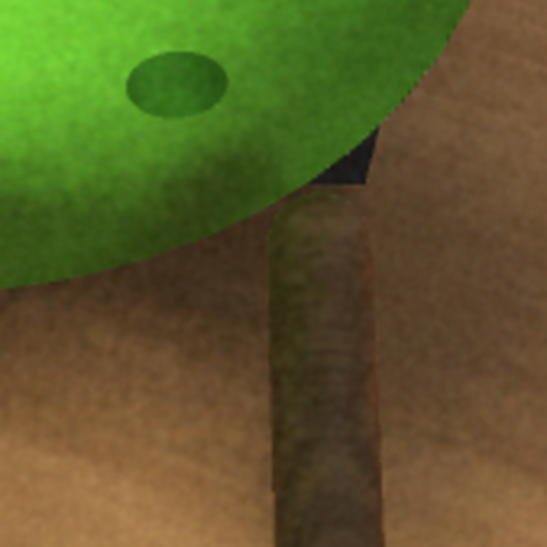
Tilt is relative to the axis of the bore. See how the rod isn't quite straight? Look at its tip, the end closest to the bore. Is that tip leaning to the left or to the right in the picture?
Right
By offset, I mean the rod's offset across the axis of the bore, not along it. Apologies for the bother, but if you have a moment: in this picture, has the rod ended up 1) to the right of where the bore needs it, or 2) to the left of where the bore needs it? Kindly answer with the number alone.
1
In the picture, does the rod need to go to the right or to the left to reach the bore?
It needs to go to the left.
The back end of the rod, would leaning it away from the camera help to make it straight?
No
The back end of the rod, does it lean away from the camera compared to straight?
Yes
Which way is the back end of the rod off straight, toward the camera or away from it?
Away from the camera, by 7°.
